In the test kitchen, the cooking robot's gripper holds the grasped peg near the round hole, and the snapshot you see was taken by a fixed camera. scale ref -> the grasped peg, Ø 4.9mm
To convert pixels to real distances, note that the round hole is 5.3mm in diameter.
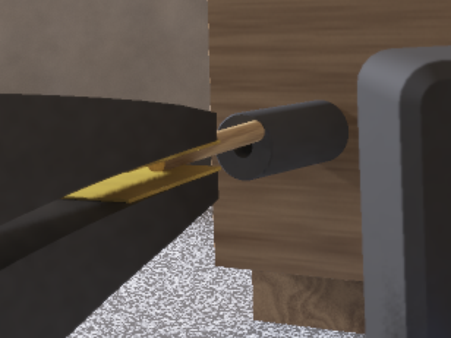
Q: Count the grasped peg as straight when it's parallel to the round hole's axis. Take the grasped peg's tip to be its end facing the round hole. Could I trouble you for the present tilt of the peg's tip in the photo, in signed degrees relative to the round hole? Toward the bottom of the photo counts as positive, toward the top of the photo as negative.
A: -3°
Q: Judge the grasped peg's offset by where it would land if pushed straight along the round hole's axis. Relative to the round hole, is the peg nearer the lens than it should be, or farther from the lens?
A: Nearer
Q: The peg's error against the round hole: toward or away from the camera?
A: Toward
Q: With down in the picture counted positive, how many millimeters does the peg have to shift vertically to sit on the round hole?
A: 3.0 mm
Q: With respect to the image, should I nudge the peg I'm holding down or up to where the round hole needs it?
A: down
